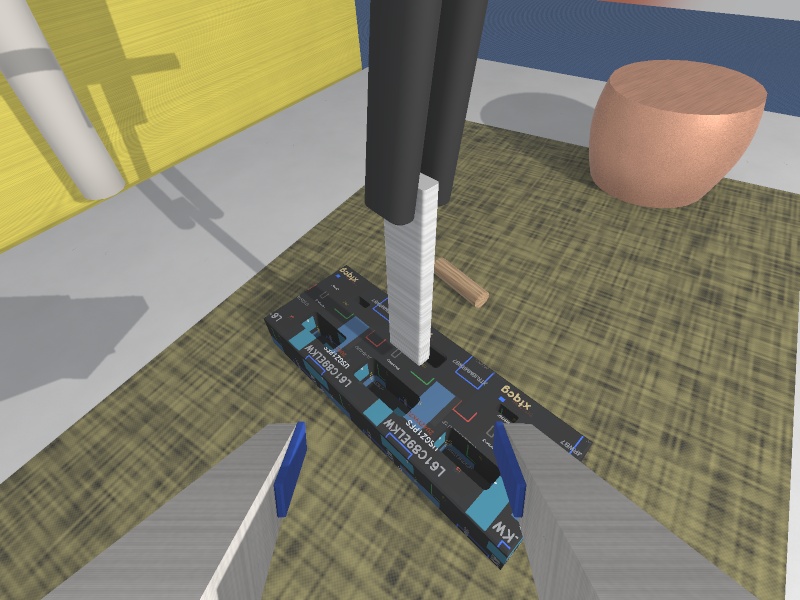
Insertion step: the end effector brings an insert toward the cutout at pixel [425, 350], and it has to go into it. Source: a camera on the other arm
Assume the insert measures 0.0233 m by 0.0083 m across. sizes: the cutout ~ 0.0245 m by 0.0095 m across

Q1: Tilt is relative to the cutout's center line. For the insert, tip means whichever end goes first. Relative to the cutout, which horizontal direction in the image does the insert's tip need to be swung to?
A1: Right
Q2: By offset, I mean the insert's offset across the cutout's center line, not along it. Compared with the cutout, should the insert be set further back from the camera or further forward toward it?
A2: Further back
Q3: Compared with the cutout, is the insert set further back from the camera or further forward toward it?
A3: Further forward
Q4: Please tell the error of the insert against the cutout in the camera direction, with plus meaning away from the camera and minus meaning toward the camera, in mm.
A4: -11.6 mm
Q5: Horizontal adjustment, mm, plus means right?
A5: 9.4 mm
